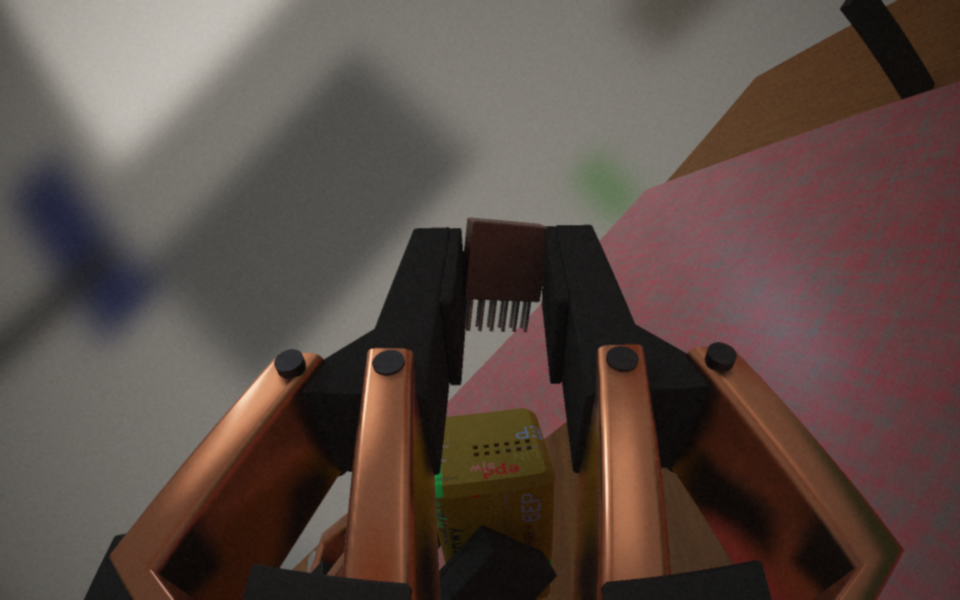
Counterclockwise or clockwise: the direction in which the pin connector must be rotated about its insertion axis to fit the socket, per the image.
clockwise

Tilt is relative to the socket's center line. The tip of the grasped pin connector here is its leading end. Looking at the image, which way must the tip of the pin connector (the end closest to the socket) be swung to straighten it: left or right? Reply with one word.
right

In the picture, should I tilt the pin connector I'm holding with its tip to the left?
No

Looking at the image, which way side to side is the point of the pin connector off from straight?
Left

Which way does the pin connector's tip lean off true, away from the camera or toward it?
Toward

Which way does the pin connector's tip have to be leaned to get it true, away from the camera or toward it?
Away

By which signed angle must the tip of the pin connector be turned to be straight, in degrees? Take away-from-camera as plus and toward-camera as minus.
+8°

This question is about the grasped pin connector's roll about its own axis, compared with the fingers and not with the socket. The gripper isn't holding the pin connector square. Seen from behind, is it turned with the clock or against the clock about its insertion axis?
It's turned against the clock.

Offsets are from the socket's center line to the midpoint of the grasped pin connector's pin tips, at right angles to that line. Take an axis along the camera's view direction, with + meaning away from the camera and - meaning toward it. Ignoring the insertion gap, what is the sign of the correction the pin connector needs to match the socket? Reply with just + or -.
-
